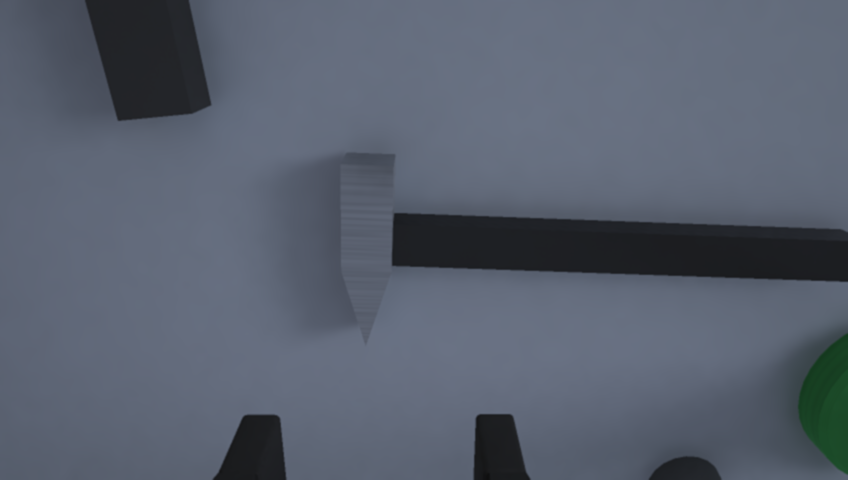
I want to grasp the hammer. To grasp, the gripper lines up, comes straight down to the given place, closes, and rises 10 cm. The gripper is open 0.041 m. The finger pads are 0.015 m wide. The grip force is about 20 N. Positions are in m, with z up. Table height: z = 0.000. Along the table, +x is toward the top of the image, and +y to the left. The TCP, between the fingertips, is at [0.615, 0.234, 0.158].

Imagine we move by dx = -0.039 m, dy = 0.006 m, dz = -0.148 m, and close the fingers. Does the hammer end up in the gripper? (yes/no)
yes
